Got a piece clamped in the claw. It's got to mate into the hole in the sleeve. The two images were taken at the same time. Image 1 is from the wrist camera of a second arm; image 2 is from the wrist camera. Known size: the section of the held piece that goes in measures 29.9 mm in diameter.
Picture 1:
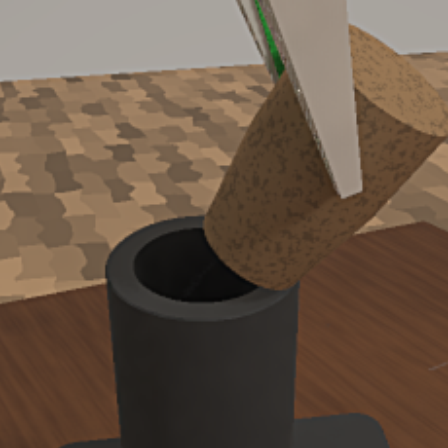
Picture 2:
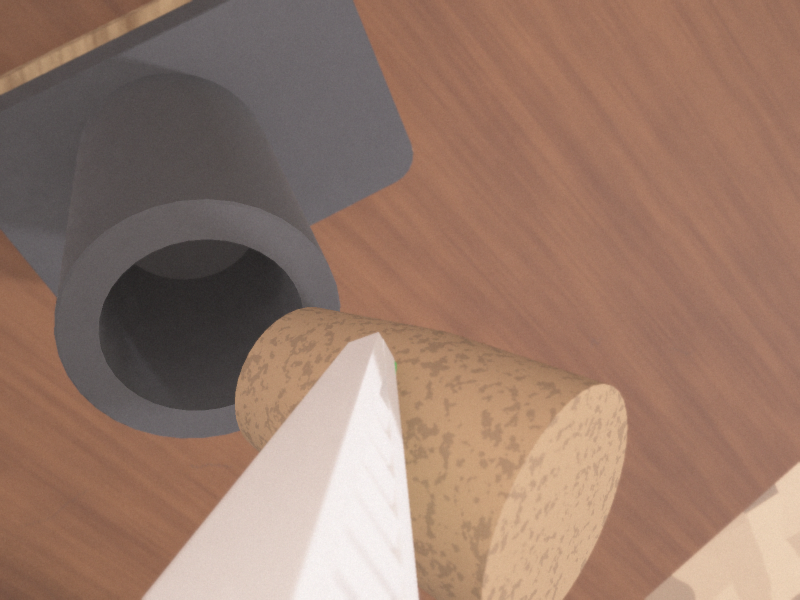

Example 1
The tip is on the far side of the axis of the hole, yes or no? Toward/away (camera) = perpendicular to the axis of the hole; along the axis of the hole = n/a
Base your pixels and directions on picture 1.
No
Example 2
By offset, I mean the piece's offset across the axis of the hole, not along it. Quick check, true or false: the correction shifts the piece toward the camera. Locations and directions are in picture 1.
False
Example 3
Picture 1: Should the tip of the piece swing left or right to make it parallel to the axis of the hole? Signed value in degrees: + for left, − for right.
-31.9
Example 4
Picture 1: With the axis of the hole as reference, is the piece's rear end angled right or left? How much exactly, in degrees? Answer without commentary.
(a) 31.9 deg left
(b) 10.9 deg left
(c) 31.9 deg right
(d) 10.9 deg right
c
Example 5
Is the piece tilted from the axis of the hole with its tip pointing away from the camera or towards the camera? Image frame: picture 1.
Away
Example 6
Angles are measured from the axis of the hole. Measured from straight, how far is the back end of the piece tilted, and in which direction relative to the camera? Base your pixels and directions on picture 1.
4.4°, toward the camera
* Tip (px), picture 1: (251, 248)
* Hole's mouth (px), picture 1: (203, 263)
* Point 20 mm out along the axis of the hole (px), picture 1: (201, 180)
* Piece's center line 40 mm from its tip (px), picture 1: (367, 98)
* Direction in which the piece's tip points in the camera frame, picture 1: [-0.55, 0.64, 0.53]
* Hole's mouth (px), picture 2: (205, 330)
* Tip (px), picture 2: (296, 380)
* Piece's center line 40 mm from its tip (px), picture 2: (522, 493)
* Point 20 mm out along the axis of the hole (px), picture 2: (218, 409)
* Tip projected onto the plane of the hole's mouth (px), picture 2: (286, 348)
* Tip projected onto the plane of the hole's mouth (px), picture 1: (251, 284)
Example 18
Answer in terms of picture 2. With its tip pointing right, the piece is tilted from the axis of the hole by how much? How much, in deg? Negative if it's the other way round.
-32.2
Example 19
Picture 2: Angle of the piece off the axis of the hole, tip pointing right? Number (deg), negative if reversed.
-32.2
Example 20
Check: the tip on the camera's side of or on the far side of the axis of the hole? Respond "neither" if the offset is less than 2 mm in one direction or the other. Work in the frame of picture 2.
Far side
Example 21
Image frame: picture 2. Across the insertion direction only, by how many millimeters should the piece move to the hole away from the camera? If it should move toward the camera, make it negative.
-7 mm
